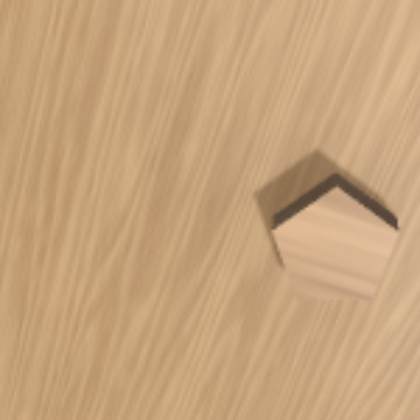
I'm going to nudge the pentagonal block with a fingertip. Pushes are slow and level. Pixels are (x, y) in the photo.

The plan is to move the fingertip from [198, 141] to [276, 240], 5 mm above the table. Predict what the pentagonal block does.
It slides, and turns counterclockwise by about 25° (seen from above).
